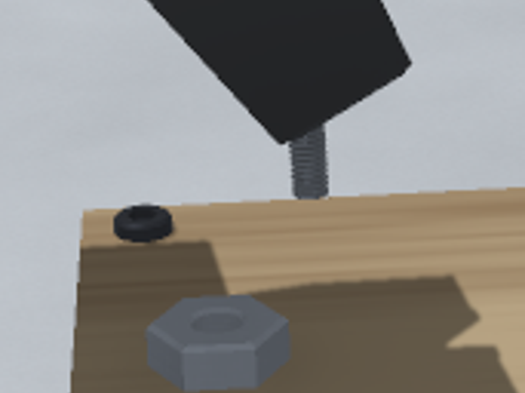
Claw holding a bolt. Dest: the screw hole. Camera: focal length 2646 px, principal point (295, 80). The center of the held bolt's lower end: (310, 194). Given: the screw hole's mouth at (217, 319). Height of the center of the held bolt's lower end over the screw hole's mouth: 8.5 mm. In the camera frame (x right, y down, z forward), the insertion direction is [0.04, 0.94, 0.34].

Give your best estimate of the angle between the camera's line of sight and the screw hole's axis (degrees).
65.0 degrees
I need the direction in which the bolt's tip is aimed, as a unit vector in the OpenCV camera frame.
[0.06, 0.97, 0.24]
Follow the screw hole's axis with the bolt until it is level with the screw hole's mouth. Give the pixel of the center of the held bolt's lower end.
(314, 294)
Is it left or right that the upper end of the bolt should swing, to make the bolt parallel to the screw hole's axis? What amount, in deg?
right, 1.2 degrees
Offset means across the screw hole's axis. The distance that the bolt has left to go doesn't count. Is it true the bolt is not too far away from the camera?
No
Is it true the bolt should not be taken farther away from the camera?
Yes
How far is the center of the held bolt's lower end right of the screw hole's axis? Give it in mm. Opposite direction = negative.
7.7
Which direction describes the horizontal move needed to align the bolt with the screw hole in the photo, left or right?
Left
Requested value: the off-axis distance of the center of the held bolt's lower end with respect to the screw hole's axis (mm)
8.7 mm
